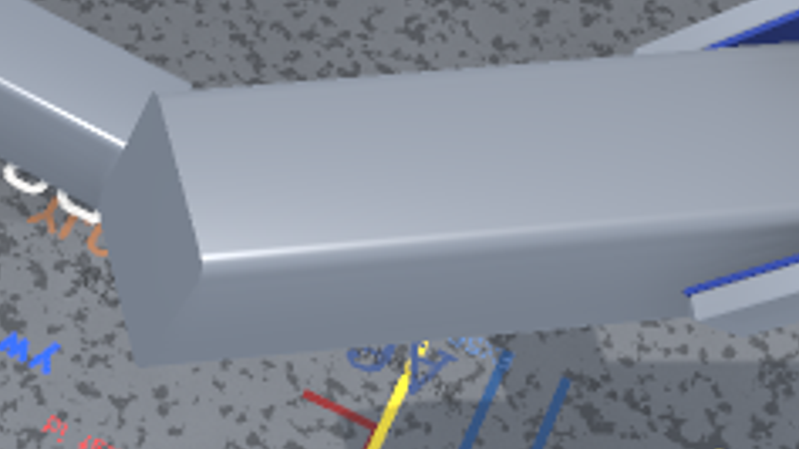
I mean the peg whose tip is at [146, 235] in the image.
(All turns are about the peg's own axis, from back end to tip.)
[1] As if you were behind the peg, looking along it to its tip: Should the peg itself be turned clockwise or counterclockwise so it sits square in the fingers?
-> counterclockwise
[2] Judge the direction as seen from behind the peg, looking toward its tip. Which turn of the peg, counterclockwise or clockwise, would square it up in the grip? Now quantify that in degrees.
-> 9.5° counterclockwise
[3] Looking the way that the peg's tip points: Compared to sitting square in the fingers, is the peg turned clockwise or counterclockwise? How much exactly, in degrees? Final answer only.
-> 9.5° clockwise
